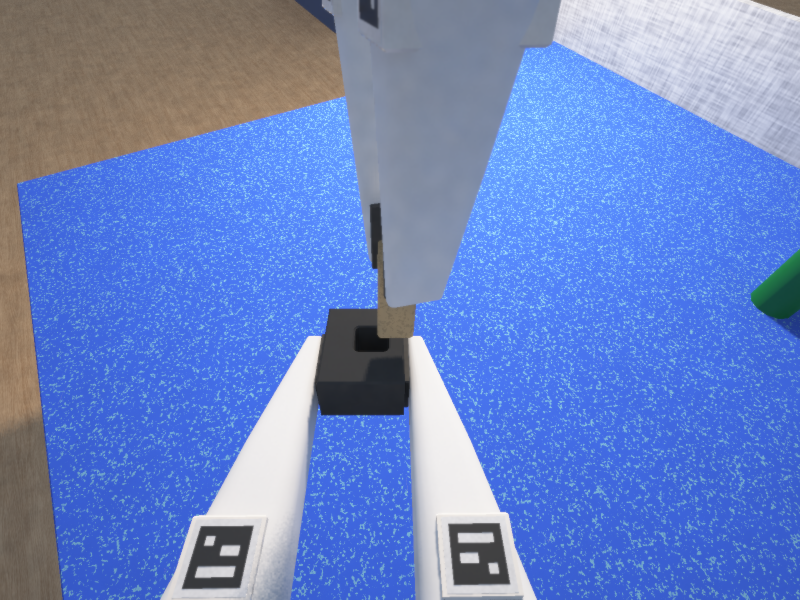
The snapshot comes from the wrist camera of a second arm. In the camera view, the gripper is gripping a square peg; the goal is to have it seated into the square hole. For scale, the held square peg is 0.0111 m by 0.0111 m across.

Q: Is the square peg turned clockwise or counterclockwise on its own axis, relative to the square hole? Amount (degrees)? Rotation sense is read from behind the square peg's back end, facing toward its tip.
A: 2° counterclockwise

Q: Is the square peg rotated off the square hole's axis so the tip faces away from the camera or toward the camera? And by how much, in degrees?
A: 2° away

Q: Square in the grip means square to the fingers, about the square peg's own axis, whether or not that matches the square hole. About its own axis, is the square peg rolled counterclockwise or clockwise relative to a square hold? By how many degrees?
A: 13° clockwise

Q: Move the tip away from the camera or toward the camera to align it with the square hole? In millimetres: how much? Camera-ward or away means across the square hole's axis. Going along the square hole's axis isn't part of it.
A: 3 mm away

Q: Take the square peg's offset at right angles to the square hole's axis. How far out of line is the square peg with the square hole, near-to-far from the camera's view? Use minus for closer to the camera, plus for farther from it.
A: -3 mm

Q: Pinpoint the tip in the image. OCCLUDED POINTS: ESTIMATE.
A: [395, 325]

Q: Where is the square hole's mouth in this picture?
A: [371, 338]

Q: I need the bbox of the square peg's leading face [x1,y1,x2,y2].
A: [377, 313, 413, 338]

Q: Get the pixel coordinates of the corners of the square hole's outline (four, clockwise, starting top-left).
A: [355, 326], [389, 326], [388, 350], [353, 350]

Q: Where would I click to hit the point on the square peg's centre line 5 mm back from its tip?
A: [395, 313]

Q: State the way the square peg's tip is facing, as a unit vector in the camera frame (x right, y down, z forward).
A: [-0.04, 0.75, 0.66]

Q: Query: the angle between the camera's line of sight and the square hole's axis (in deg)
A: 46

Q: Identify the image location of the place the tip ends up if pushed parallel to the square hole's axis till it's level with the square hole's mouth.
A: [394, 344]
